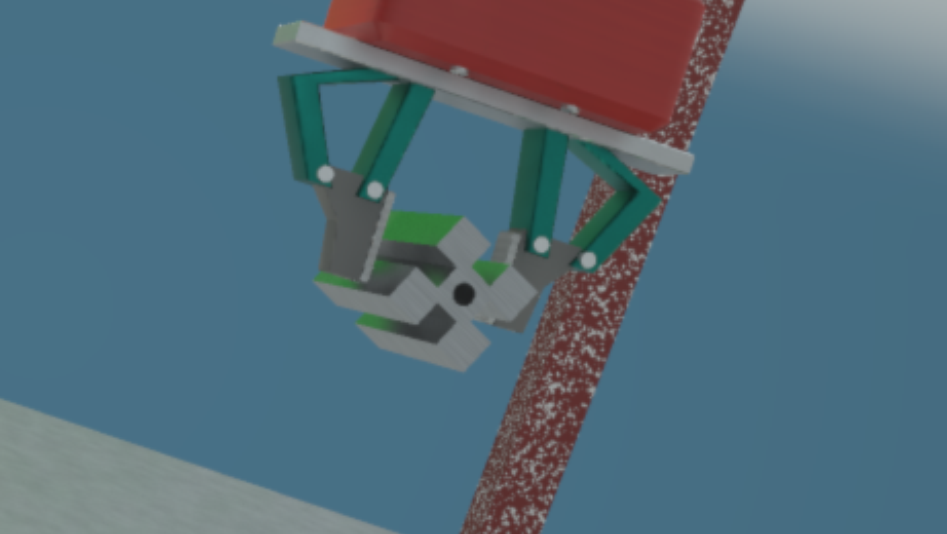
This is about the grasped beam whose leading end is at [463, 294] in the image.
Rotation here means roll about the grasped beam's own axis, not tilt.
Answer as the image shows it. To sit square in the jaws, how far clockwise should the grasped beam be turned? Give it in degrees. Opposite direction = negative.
-27

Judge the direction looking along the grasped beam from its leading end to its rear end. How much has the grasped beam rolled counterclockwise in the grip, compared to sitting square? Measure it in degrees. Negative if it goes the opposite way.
-27

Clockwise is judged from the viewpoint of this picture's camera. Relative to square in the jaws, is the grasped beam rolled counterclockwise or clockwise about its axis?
Clockwise
